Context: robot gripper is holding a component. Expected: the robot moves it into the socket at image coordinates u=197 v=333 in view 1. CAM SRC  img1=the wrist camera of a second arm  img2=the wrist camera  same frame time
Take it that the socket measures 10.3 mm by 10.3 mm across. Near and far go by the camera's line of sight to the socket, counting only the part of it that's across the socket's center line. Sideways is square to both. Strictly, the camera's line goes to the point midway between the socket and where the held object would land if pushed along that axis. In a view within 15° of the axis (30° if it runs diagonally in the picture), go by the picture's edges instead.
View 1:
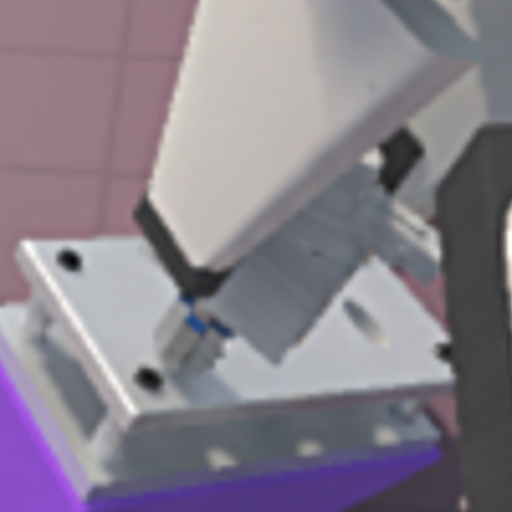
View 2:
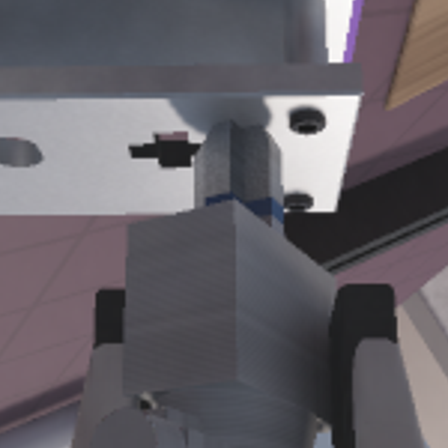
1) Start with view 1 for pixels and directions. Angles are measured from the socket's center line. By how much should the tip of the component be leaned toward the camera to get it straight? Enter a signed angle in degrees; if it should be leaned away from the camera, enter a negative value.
3°

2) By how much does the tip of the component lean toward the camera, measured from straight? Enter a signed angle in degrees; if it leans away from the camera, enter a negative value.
-3°

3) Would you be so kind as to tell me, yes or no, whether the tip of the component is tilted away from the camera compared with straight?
Yes

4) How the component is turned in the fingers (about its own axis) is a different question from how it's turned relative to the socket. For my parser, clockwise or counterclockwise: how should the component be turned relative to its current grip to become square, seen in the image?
clockwise

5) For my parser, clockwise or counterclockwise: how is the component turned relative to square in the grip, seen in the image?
counterclockwise

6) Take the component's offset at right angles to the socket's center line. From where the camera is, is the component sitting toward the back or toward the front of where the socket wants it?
front

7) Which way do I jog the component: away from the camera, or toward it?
away

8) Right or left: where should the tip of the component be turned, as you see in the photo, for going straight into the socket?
right

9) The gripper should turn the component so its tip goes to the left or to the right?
So the tip goes to the right.

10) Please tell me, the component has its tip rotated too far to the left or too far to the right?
Too far to the left.

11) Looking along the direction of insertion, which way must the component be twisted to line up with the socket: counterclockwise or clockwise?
clockwise

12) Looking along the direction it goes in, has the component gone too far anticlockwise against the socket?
Yes

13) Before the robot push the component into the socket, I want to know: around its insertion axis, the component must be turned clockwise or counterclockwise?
Clockwise
